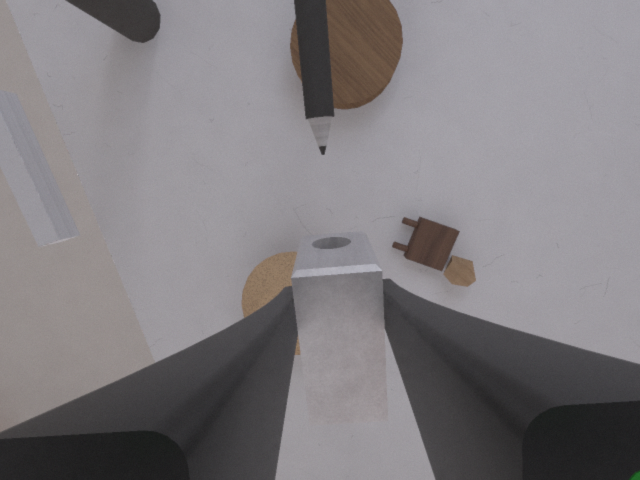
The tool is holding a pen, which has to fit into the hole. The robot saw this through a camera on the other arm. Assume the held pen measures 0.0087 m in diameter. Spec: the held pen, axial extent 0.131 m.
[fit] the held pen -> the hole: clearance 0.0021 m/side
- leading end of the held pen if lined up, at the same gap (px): x=323, y=155
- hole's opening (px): x=331, y=242
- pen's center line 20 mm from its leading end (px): x=317, y=84
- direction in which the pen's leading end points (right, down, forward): [0.09, 0.95, 0.29]

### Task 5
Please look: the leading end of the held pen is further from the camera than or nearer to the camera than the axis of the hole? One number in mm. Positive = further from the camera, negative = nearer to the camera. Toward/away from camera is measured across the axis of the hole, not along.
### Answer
2
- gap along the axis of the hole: 28 mm
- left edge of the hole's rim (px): x=311, y=244

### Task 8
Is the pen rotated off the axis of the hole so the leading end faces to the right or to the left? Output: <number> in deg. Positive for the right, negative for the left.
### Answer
0

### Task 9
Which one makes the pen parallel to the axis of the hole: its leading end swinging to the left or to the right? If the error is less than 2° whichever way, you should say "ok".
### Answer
ok
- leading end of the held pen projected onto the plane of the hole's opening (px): x=330, y=241
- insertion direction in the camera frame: [0.09, 0.95, 0.29]
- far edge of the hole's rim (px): x=330, y=237
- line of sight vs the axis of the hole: 73°
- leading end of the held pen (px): x=323, y=155
